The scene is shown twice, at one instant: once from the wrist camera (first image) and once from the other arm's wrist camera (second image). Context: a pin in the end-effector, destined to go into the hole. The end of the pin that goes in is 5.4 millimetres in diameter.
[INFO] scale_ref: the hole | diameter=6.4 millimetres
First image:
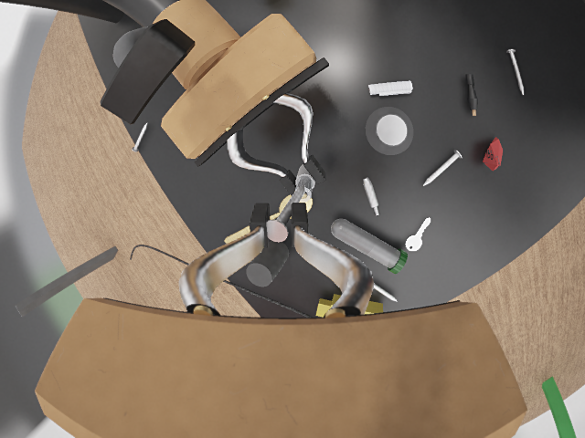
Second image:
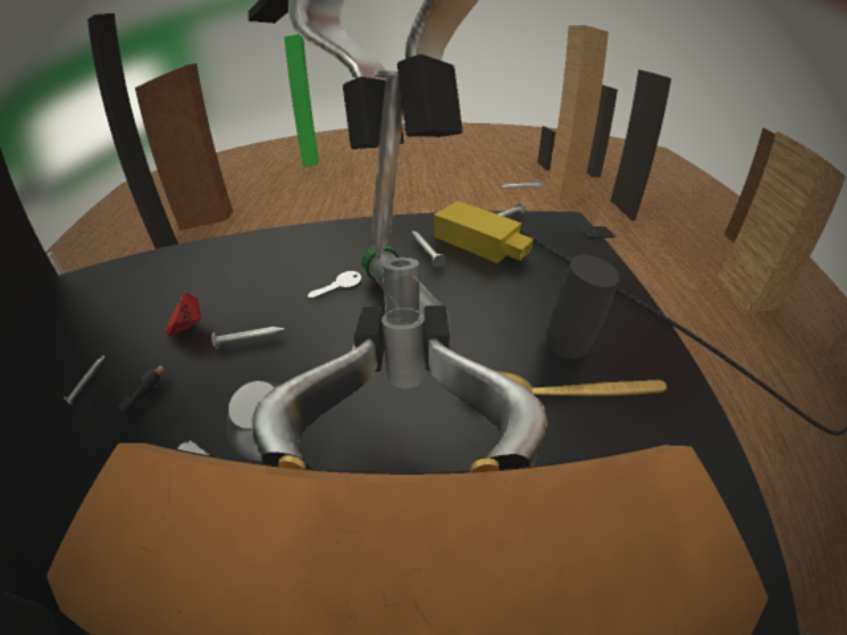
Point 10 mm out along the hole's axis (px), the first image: [301, 201]
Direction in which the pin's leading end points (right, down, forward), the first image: [0.29, -0.52, 0.80]
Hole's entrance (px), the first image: [302, 194]
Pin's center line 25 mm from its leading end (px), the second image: [386, 174]

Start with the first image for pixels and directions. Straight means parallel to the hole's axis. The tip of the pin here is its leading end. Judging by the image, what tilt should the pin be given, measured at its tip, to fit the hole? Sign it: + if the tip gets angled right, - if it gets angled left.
-10°

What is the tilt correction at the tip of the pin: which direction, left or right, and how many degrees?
Left, 10°
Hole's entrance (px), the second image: [400, 263]

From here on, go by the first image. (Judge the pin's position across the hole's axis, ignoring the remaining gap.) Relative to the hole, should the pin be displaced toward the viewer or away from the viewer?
Away from the viewer
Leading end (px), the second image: [379, 258]
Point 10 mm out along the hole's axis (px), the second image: [399, 232]
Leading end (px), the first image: [303, 185]
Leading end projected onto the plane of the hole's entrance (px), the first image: [304, 183]
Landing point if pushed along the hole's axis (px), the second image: [380, 271]
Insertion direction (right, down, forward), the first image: [0.12, -0.53, 0.84]
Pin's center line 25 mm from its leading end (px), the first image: [292, 203]

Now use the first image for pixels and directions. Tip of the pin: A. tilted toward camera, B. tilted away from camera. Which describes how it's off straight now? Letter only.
A

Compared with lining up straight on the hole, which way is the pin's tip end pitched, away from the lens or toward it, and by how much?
Toward the lens, 2°
